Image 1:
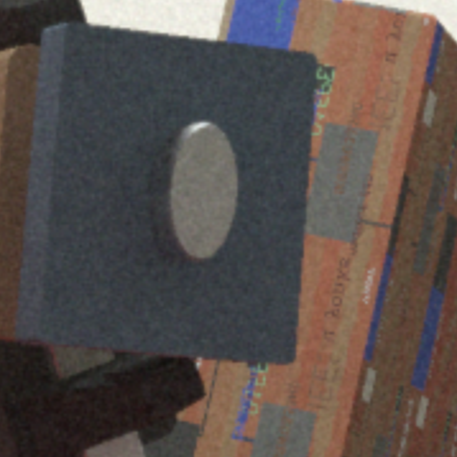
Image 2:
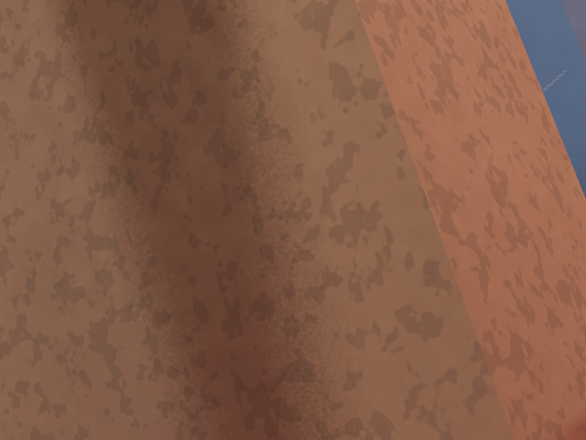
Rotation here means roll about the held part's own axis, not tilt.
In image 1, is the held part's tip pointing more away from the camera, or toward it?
toward
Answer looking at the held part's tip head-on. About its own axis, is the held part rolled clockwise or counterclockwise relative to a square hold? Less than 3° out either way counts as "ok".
clockwise
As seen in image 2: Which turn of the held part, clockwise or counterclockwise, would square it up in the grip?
clockwise
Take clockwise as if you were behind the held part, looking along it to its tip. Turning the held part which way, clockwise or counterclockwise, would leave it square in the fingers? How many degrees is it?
24° clockwise
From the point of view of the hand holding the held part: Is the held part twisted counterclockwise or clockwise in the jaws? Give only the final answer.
counterclockwise
